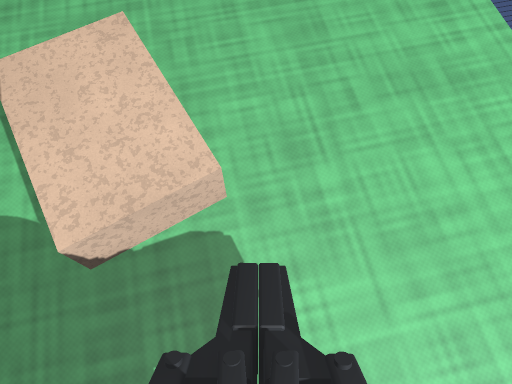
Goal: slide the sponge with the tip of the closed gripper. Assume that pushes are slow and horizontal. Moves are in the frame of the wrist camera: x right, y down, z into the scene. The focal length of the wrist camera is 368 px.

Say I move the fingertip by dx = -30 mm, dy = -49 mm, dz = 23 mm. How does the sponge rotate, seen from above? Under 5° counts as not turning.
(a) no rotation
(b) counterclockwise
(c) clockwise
b
